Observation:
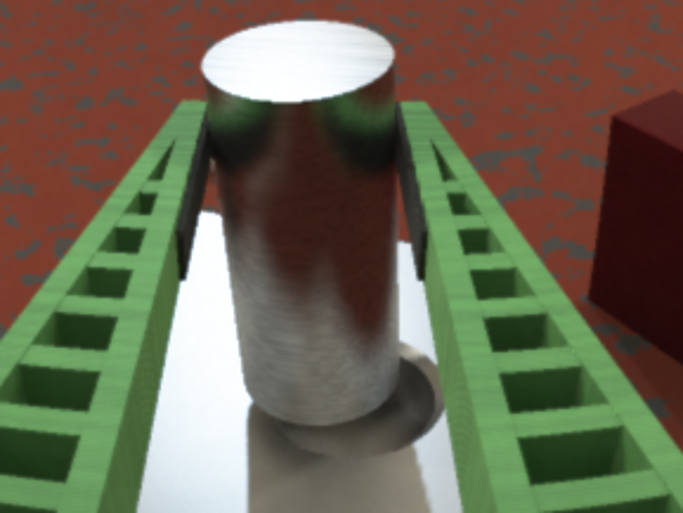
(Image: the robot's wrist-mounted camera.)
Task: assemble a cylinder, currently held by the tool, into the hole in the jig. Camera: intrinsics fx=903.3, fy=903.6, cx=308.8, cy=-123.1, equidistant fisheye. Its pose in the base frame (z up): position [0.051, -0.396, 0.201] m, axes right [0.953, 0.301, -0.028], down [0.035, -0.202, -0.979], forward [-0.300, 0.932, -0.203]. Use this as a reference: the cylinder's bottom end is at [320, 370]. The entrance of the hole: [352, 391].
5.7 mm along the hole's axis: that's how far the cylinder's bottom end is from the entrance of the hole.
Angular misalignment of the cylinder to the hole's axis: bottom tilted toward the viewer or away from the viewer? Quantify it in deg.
away, 1°
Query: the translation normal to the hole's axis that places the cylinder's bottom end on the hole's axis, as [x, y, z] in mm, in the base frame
[5.2, 1.6, 0.0]
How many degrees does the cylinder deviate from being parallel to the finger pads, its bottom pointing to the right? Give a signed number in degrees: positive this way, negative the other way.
3
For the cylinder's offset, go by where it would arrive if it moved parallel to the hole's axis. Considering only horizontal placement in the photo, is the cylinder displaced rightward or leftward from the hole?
It's displaced leftward.
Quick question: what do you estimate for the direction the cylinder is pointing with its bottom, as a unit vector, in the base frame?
[0.02, 0.03, -1.00]
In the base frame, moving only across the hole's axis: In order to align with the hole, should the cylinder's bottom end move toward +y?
yes
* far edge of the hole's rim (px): [350, 339]
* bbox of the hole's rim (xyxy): [269, 339, 435, 449]
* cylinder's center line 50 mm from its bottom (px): [302, 127]
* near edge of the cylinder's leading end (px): [320, 425]
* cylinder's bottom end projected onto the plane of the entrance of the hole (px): [321, 392]
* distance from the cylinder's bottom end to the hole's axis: 5.5 mm
